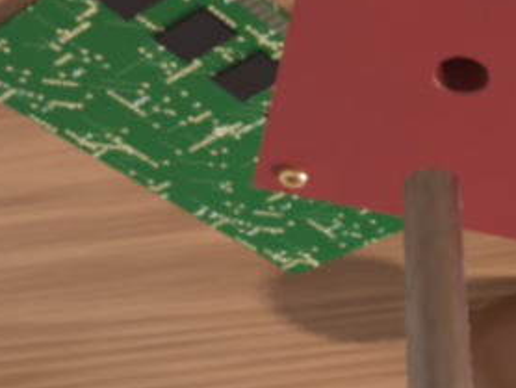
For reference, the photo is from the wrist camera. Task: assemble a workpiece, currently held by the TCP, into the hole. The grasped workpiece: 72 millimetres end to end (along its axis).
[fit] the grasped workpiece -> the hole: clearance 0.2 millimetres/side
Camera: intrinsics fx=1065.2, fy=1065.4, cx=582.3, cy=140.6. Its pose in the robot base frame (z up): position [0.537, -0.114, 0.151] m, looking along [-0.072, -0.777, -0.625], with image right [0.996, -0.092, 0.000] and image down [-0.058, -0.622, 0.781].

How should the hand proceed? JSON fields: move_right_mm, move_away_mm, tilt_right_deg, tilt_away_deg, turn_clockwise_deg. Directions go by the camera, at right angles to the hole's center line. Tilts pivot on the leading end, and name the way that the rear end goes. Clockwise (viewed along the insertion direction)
{"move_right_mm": 2.4, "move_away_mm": 2.2, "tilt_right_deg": -7, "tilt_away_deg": 0, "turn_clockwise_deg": 0}

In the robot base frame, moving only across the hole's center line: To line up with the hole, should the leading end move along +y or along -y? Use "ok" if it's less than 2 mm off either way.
-y

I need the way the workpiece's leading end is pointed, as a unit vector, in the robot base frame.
[-0.12, 0.04, -0.99]

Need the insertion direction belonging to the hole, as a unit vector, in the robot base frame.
[0.00, 0.00, -1.00]

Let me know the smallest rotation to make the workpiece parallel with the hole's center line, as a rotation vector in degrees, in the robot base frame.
[-2, -7, 0]

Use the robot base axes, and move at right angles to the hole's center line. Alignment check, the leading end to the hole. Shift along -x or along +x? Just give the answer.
+x

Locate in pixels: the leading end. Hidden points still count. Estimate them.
(431, 184)

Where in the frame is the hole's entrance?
(461, 76)

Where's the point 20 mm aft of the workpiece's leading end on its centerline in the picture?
(437, 332)

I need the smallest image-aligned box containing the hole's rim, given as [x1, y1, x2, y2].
[434, 58, 487, 94]

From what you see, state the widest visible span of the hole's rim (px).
54 px

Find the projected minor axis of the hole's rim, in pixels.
35 px

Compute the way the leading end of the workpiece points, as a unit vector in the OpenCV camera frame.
[-0.12, -0.79, 0.60]

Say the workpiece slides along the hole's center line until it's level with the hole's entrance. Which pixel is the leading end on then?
(444, 63)
